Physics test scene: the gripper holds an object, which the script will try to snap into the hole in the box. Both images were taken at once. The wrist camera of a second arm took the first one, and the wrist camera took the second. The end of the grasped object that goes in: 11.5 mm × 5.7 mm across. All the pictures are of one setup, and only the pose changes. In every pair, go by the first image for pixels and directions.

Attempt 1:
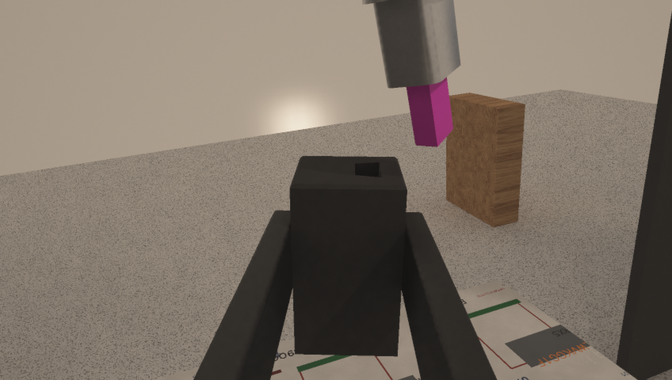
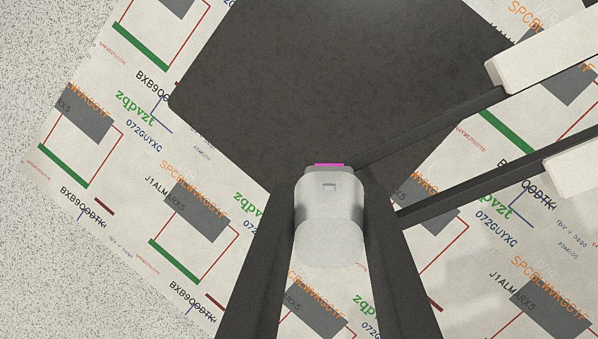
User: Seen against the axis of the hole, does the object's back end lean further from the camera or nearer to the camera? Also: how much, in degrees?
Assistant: 5° nearer
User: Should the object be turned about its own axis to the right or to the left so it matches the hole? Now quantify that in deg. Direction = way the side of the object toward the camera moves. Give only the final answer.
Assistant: 28° right
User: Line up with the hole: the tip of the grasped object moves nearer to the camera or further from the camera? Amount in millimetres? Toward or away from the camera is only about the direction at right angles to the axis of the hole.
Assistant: 1.1 mm further

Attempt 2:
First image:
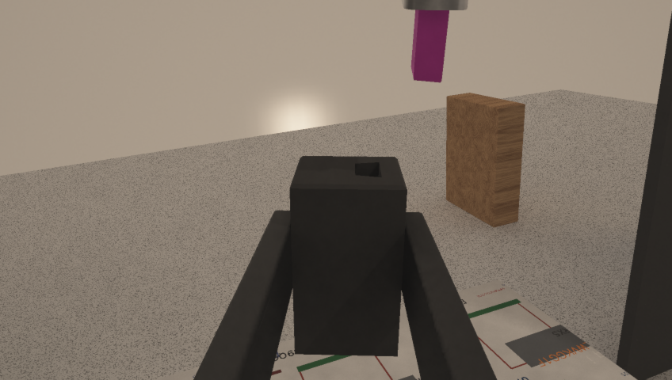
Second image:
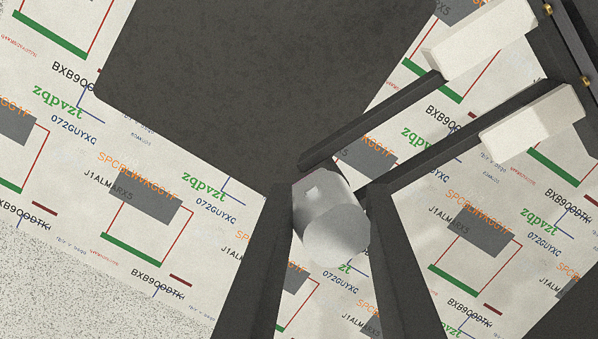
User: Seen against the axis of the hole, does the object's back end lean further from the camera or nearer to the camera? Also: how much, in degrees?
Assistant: 9° nearer
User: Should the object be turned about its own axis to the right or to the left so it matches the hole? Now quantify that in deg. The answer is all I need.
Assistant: 3° right
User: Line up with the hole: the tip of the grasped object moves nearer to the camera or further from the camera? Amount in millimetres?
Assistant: 3.5 mm further
